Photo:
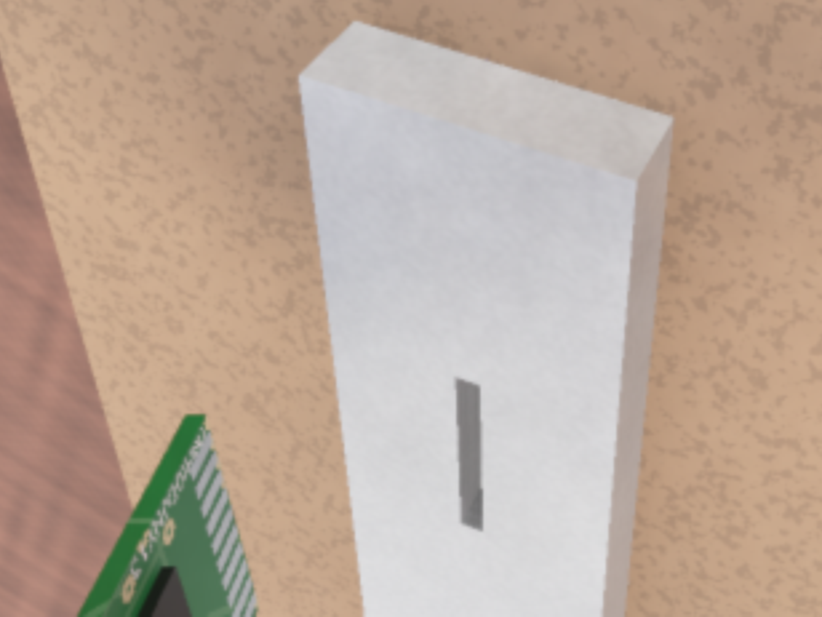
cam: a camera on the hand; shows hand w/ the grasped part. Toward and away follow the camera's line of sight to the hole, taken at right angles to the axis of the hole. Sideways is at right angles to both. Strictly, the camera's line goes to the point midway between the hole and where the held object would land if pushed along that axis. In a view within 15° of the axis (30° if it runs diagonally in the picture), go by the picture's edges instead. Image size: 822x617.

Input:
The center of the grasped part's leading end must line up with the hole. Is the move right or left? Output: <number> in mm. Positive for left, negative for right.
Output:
-15
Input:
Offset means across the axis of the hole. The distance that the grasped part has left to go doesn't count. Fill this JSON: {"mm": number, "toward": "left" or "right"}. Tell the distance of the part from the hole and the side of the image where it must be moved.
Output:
{"mm": 15, "toward": "right"}
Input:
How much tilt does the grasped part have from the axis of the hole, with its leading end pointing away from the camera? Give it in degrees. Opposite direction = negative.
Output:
14
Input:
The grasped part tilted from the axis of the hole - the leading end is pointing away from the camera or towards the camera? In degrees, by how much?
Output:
14 degrees away
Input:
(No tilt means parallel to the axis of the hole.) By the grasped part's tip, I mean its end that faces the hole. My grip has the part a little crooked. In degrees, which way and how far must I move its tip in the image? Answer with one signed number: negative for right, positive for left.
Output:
-12°
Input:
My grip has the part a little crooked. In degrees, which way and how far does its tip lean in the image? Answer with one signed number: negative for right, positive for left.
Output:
12°
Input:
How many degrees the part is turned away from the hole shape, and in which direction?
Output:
8° counterclockwise
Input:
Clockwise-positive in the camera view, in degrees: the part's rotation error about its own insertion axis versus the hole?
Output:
-8°
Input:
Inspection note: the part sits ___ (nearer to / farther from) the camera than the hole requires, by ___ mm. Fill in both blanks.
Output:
Nearer to, 4 mm
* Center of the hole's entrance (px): [469, 458]
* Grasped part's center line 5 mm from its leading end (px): [199, 569]
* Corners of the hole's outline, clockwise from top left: [455, 376], [480, 385], [483, 532], [460, 523]
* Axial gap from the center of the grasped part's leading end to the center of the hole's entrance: 17 mm
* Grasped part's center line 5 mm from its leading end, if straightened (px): [182, 570]
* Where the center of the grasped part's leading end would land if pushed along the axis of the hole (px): [345, 352]
